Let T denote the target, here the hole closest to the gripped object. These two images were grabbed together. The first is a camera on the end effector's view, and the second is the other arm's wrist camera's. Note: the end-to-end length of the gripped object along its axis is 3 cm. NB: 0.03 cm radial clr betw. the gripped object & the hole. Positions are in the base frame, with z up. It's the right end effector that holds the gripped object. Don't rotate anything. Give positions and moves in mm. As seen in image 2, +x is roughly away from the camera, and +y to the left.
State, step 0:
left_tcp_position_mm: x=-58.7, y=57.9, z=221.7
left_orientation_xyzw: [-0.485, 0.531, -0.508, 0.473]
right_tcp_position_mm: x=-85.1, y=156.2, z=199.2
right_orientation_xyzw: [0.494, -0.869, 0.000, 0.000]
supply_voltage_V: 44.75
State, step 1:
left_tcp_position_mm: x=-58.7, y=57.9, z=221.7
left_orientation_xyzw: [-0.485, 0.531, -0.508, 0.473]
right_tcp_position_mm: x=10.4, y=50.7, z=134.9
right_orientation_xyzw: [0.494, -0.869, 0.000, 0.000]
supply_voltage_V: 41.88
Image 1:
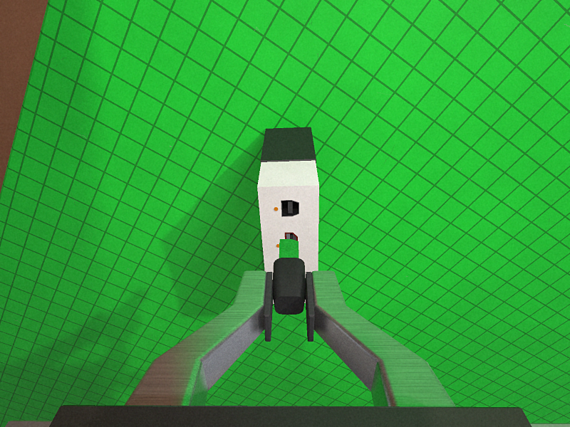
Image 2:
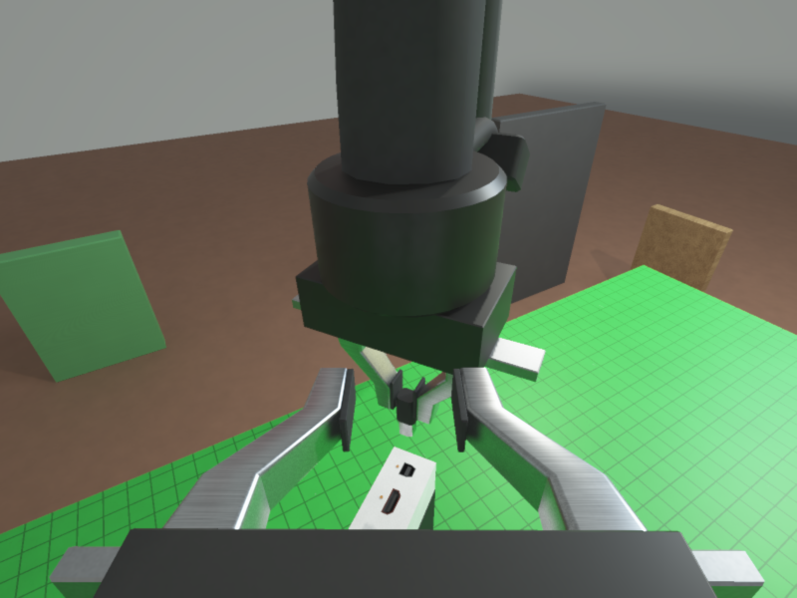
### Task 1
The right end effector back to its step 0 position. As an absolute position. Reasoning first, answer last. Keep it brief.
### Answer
Now at x=10.4, y=50.7, z=134.9
Move by x=-95.5, y=105.5, z=64.3
x: 10.4 - 95.5 = -85.1
y: 50.7 + 105.5 = 156.2
z: 134.9 + 64.3 = 199.2
So: x=-85.1, y=156.2, z=199.2

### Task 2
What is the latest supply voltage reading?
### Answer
41.88 V

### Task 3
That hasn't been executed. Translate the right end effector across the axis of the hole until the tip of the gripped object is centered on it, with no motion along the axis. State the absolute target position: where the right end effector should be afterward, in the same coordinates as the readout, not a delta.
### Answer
x=7.9, y=51.5, z=134.9
